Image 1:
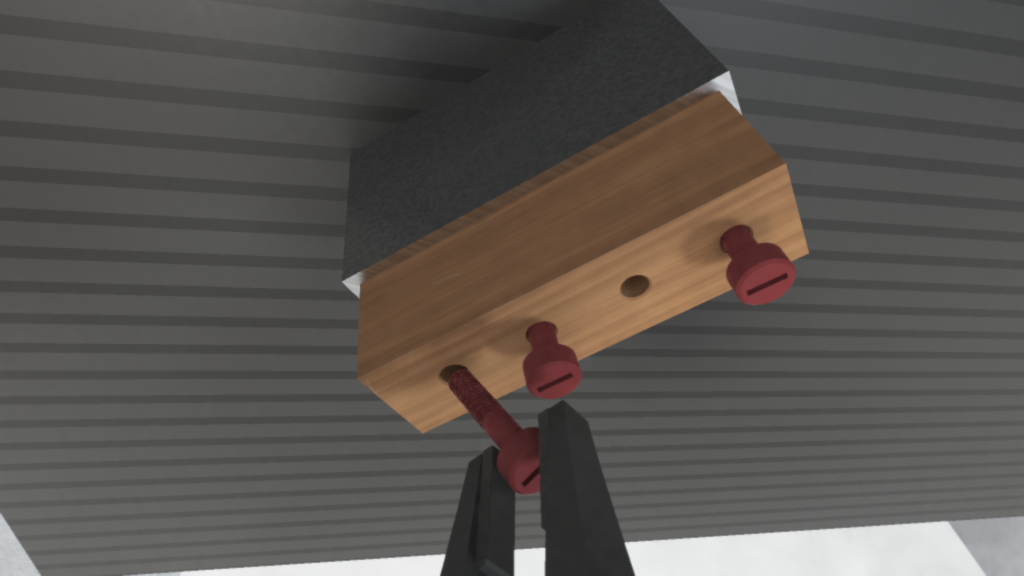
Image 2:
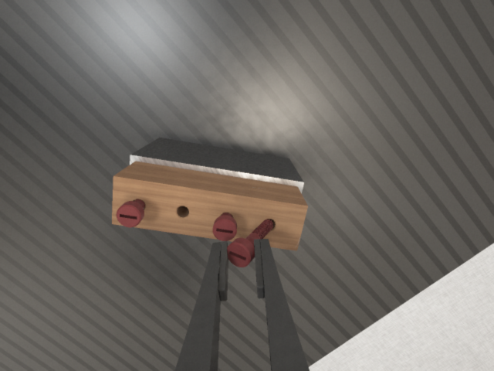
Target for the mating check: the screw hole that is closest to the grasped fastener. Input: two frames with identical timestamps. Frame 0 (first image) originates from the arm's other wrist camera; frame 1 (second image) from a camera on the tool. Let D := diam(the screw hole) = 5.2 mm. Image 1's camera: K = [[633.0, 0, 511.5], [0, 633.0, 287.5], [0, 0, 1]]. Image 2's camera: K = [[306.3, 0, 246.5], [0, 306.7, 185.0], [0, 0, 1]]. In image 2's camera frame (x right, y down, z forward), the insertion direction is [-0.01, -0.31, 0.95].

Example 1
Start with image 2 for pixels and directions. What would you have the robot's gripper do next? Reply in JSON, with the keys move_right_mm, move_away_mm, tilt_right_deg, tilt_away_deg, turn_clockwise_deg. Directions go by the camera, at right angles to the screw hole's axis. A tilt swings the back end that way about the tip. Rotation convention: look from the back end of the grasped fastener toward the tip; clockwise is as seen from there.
{"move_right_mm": 0.4, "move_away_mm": 0.9, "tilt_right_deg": 25, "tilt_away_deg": 5, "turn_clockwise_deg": 0}
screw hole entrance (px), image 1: (454, 375)
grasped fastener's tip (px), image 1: (460, 380)
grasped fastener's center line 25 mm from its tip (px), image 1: (527, 457)
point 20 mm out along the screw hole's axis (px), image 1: (464, 468)
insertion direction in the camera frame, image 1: [-0.15, -0.66, 0.74]
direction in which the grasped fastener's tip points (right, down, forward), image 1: [-0.48, -0.36, 0.80]
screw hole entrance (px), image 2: (269, 225)
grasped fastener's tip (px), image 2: (268, 224)
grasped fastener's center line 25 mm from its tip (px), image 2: (241, 251)
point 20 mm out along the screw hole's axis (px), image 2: (273, 248)
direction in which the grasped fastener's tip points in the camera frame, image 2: [0.43, -0.27, 0.86]
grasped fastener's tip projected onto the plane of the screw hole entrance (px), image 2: (268, 223)
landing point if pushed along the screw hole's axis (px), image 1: (459, 375)
